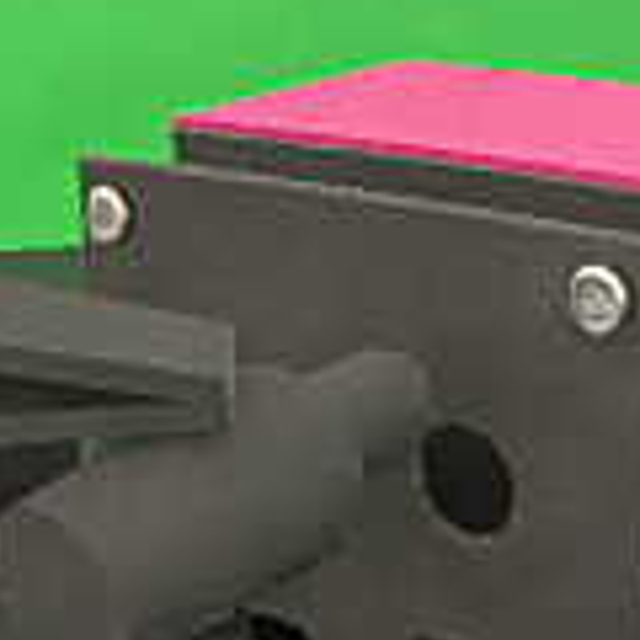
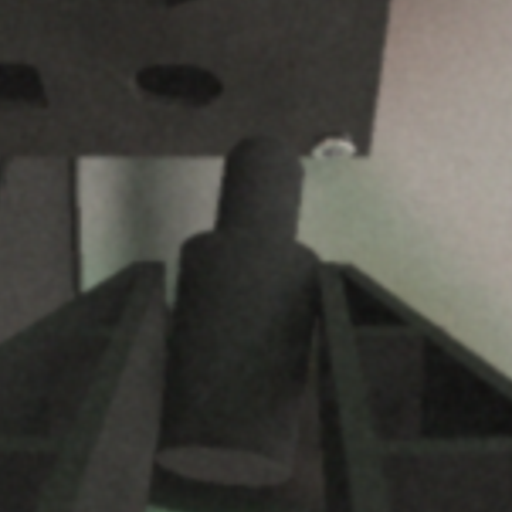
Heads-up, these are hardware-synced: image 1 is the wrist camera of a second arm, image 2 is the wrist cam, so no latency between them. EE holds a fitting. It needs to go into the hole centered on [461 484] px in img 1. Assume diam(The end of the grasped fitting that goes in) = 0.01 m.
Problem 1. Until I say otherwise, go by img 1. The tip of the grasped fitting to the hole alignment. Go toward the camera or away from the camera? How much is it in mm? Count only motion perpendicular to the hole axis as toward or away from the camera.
away, 6.1 mm
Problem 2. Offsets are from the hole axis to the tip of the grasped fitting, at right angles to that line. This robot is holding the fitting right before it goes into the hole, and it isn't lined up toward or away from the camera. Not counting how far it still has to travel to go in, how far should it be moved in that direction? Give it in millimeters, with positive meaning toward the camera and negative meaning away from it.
-6.1 mm
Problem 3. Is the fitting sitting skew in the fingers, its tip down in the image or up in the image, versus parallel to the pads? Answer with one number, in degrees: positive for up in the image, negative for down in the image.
7
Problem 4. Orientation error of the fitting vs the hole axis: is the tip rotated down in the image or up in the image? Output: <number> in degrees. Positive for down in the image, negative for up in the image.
-4
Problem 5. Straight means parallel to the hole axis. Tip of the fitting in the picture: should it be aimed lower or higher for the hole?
lower
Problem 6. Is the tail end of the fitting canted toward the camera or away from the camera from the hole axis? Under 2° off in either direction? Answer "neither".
away
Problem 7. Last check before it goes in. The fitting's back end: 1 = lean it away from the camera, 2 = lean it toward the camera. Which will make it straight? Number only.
2
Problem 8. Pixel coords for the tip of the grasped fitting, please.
(400, 394)
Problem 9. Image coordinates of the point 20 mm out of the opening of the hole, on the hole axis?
(324, 558)
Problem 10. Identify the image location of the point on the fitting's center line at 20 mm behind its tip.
(240, 488)
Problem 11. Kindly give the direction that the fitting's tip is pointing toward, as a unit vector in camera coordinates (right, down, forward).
[0.65, -0.47, 0.59]
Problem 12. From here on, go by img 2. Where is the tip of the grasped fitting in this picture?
(266, 152)
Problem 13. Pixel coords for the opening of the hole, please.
(175, 87)
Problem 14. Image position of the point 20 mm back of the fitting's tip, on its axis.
(245, 302)
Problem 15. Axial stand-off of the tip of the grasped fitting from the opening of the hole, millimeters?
9.1 mm
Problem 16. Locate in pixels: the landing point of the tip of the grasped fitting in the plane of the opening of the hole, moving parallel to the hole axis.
(266, 87)
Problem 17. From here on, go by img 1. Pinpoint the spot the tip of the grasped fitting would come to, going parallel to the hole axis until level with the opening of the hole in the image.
(461, 366)
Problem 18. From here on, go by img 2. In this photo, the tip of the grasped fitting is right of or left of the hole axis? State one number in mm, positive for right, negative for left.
11.3
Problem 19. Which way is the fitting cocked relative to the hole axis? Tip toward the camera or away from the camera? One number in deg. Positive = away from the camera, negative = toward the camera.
2
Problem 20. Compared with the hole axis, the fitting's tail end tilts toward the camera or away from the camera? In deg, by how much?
toward, 2°
